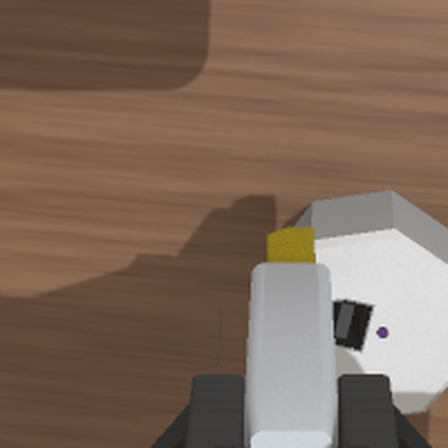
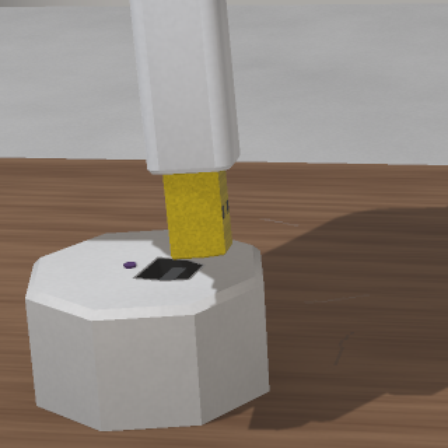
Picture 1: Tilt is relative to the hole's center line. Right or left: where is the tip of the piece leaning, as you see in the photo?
left
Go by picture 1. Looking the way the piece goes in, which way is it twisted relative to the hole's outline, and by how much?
Counterclockwise, 12°
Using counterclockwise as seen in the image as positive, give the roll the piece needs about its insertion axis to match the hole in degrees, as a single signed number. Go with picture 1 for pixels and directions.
-12
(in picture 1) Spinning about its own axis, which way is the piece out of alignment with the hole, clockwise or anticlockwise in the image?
It's out anticlockwise.
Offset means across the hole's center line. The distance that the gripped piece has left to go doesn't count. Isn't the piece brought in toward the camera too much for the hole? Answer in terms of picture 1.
Yes
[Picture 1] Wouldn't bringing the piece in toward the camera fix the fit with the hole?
No
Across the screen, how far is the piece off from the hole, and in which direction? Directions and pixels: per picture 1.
9.5 mm to the left
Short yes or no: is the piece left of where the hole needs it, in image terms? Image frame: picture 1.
Yes
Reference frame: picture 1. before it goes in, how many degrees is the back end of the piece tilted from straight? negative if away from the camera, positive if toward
-6°
